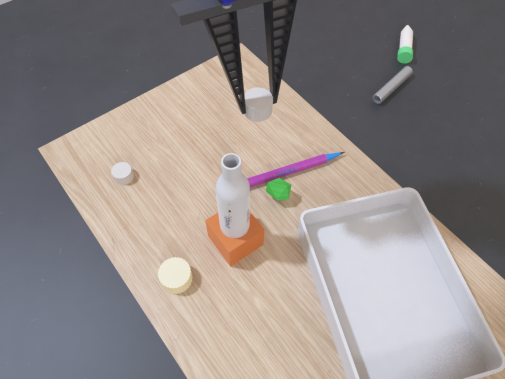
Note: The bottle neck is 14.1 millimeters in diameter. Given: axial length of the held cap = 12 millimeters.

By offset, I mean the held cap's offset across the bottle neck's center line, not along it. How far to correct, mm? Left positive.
18.8 mm
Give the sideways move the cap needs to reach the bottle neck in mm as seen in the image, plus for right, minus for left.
-18.8 mm
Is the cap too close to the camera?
No.
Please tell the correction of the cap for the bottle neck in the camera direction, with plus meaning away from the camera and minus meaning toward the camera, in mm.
-29.1 mm
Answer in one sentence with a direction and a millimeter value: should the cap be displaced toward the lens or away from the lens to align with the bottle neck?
It should be displaced 29.1 mm toward the lens.
